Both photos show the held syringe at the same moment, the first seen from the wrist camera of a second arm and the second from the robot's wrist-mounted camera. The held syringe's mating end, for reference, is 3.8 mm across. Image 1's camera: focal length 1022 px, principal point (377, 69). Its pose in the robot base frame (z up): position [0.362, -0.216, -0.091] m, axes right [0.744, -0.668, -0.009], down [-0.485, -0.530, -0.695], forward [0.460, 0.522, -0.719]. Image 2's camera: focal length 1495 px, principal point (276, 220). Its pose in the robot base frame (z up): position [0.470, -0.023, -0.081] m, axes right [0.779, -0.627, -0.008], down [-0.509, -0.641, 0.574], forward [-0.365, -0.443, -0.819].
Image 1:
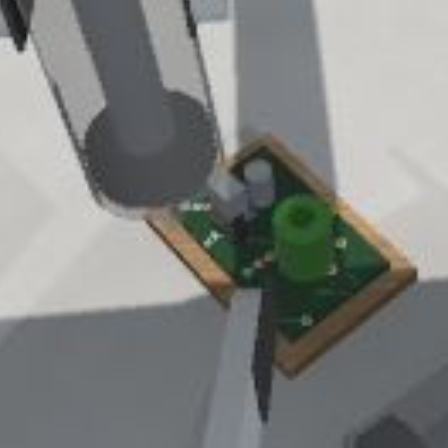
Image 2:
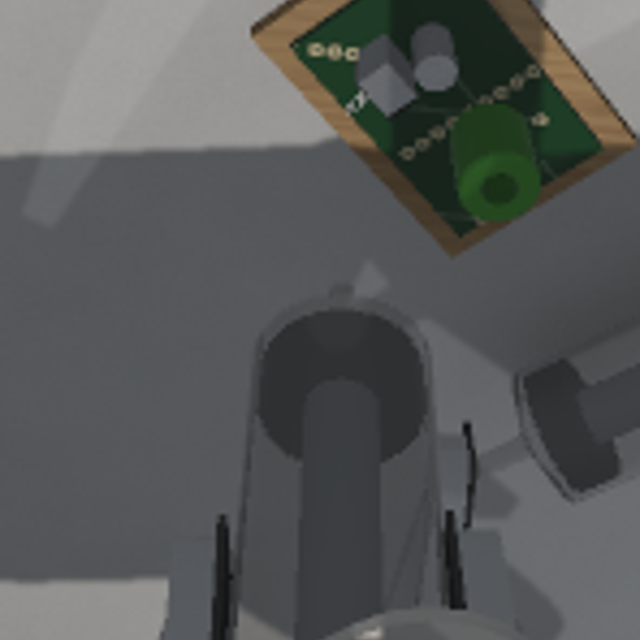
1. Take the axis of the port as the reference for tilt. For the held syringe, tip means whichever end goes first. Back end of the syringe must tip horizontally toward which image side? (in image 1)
Right

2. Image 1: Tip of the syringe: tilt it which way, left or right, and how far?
2° to the left

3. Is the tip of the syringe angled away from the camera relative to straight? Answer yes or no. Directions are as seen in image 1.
no

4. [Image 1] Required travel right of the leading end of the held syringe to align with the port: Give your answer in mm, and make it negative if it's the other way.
21.7

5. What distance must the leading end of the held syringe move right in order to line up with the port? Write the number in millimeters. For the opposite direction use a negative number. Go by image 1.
21.7

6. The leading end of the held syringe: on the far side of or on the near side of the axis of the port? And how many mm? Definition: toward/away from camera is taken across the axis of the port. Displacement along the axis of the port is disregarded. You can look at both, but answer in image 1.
4.4 mm to the near side

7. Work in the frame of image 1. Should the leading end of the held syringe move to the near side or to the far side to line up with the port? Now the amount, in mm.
4.4 mm to the far side

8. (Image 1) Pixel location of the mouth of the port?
(301, 217)

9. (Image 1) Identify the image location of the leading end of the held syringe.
(174, 223)

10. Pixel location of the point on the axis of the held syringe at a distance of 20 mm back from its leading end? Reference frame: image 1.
(150, 144)

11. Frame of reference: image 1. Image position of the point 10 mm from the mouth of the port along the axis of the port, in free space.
(298, 183)

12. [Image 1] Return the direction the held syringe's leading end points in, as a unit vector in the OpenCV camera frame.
[0.05, 0.71, 0.70]

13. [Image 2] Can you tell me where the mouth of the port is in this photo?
(499, 189)

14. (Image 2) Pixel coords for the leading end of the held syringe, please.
(342, 292)

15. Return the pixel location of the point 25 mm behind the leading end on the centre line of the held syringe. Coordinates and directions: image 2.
(341, 423)

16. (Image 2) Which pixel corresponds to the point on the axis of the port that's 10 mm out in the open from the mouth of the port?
(509, 234)

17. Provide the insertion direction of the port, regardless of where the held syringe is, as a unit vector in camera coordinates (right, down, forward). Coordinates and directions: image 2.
[0.01, -0.57, 0.82]

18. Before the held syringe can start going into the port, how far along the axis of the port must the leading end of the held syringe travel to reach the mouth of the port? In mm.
11.4 mm

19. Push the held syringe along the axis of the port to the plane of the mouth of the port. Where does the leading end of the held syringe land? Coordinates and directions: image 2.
(340, 239)

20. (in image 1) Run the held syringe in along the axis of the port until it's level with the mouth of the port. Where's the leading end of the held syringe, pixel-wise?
(184, 261)

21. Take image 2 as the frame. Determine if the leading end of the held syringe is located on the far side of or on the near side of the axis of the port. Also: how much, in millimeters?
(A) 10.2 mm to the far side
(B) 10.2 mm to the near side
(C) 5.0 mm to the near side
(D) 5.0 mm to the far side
D

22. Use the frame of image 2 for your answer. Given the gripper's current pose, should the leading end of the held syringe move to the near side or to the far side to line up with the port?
near side
